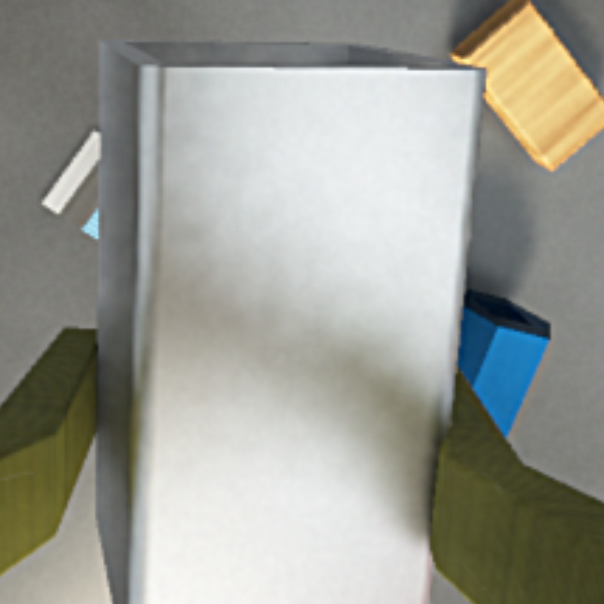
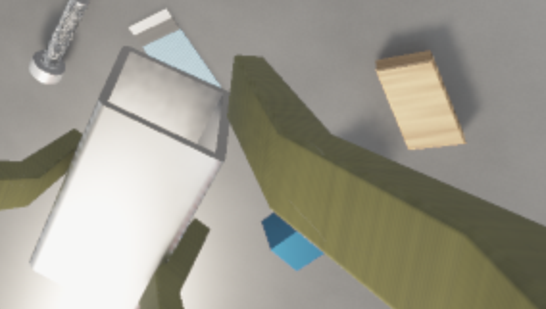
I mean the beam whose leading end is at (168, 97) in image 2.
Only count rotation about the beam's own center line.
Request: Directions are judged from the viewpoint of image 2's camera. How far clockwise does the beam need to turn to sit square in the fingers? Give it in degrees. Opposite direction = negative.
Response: 17
